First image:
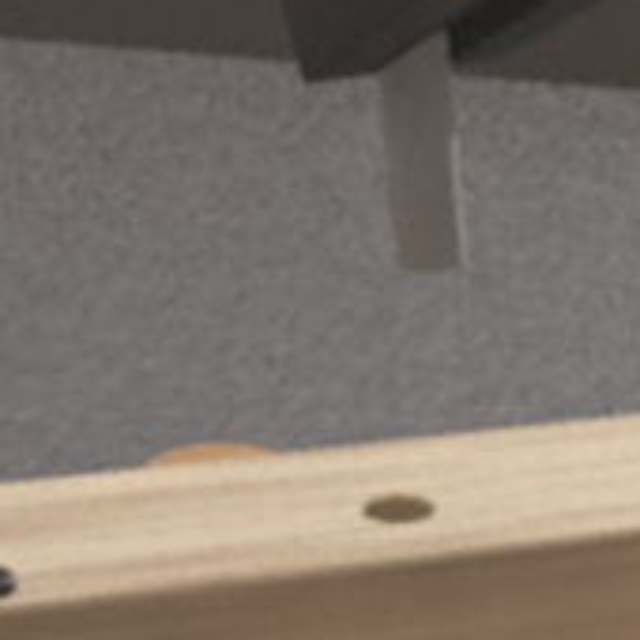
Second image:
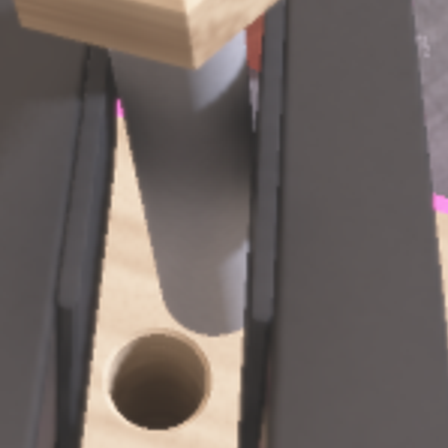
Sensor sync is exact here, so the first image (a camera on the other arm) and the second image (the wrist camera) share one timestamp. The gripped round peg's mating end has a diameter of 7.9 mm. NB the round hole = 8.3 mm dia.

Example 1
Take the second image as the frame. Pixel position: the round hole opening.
(157,380)
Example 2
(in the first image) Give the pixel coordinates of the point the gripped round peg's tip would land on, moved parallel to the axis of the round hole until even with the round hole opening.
(428,501)
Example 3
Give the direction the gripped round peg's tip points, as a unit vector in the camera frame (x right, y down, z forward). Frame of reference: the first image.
[0.07, 0.92, 0.40]
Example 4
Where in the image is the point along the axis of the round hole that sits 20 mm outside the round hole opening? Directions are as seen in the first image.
(398,341)
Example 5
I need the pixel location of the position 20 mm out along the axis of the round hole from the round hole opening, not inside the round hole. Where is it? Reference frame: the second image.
(156,312)
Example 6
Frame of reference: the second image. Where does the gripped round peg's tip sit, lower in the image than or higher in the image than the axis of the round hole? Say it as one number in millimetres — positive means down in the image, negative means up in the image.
+0.3
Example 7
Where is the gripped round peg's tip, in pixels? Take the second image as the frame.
(215,284)
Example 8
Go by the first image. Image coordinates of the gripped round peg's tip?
(431,262)
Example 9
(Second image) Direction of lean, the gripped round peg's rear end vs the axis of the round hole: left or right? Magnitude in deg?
4° left
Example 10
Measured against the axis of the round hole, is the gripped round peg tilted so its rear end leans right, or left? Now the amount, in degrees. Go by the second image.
4° left
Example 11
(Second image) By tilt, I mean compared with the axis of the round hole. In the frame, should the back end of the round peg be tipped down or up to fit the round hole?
down
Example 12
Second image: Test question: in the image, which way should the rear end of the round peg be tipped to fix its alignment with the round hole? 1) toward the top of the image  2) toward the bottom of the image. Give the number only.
2
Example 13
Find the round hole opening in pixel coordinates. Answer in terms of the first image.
(396,508)
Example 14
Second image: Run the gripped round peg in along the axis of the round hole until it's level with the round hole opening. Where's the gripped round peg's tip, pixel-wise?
(208,384)
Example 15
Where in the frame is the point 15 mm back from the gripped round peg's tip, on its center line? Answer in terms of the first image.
(418,129)
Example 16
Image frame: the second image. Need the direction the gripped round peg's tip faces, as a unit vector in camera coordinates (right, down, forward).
[0.06, 0.41, 0.91]
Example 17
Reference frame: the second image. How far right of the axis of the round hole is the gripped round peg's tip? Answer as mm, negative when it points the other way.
+4.3
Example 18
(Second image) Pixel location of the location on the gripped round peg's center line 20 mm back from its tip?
(197,174)
